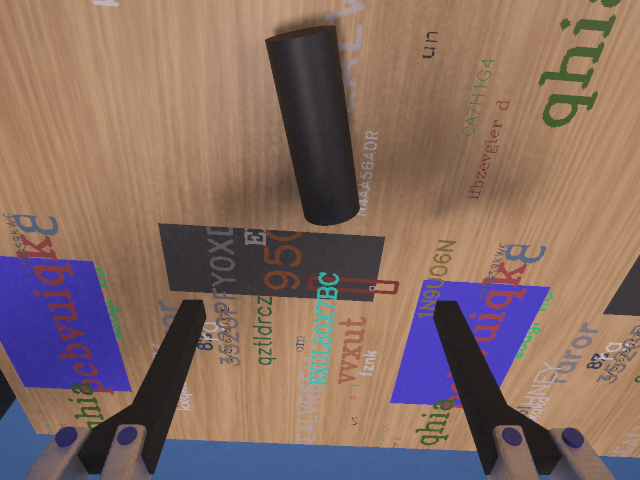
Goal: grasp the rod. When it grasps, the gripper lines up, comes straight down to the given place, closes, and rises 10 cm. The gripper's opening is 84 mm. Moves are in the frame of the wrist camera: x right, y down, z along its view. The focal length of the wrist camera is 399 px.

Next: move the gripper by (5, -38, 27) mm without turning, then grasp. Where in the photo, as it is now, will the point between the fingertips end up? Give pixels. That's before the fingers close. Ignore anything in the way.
(330, 210)

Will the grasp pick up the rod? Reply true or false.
true

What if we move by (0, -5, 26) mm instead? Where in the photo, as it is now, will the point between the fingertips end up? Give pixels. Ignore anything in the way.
(319, 286)

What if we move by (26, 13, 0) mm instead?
(392, 345)
